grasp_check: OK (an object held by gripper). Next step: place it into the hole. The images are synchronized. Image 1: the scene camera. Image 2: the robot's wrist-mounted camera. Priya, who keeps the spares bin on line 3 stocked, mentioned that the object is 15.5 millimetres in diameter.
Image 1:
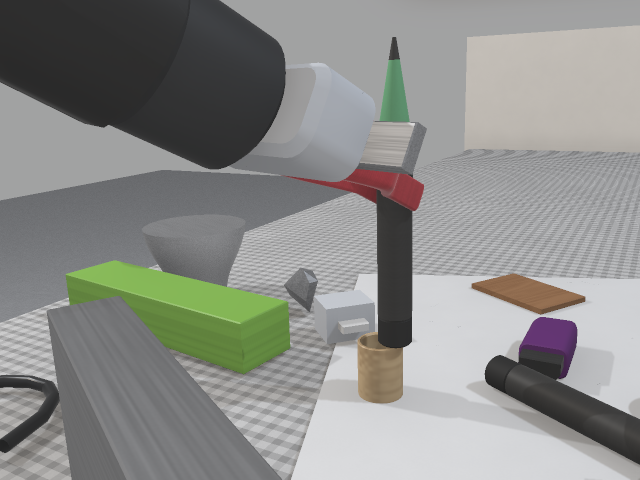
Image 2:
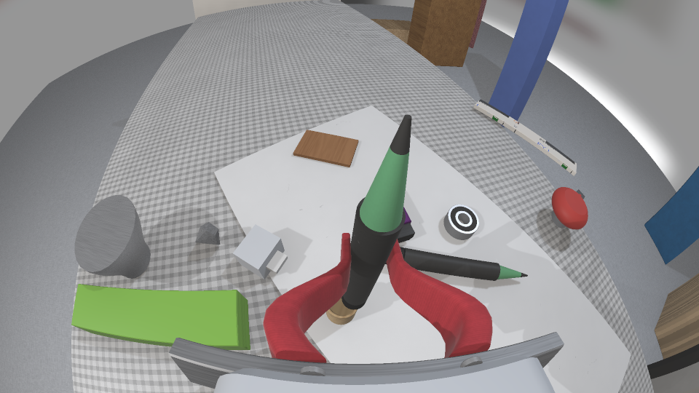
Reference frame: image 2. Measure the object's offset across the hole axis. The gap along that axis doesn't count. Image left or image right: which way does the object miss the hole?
Image right
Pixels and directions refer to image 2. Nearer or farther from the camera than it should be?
farther
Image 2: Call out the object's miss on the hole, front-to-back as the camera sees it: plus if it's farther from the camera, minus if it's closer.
+3.9 mm
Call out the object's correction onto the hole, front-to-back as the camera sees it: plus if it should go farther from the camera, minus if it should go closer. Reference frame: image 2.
-3.9 mm
